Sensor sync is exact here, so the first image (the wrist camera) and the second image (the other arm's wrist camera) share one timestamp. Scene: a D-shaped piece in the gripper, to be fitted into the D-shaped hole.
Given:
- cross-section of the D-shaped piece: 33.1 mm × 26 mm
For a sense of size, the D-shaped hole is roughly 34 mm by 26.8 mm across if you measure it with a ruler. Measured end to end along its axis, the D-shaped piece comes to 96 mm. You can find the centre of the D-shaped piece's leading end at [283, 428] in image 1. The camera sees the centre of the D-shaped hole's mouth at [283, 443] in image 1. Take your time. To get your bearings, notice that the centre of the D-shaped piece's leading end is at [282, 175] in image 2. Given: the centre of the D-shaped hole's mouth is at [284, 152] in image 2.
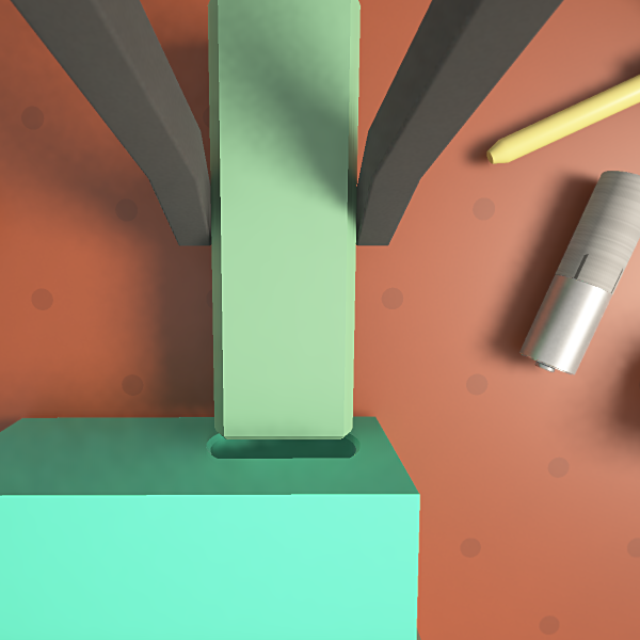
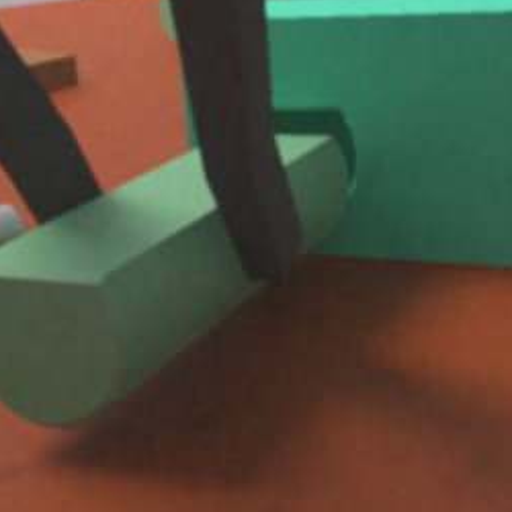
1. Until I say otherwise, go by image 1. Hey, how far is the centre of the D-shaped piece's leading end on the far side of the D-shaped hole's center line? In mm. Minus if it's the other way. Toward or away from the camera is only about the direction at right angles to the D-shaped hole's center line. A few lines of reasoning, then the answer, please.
Image 1: tip at [283, 428], D-shaped hole at [283, 443]
Image 2: tip at [282, 175], D-shaped hole at [284, 152]
Let g be the gap along the axis, d the offset away from image 1's camera, and s the offset to the right in image 1
s ≈ 0.1 mm
In image 1 it looks 3.4 mm out along the axis: 0.95 g + 0.3 d = 3.4
In image 2 it looks 4.1 mm across the axis (down is positive): 0.86 d - 0.51 s = 4.1
Solving: g = 2.1 mm, d = 4.8 mm
Answer: 4.8
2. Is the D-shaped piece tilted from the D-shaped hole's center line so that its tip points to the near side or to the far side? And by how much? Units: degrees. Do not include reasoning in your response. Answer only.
1 degree to the far side
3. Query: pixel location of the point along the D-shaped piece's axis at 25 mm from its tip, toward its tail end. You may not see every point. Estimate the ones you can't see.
[283, 326]
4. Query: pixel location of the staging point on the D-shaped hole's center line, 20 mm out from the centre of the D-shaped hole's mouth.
[282, 358]
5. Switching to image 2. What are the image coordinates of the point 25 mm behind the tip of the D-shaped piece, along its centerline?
[234, 205]
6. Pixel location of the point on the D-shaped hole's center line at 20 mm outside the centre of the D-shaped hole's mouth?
[247, 176]
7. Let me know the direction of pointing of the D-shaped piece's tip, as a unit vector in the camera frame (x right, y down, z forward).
[0.45, -0.10, 0.89]
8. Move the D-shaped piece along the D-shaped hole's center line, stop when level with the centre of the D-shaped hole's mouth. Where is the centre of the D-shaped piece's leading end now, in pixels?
[286, 172]
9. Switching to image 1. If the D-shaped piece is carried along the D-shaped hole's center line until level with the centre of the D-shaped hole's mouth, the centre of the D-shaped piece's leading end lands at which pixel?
[283, 437]
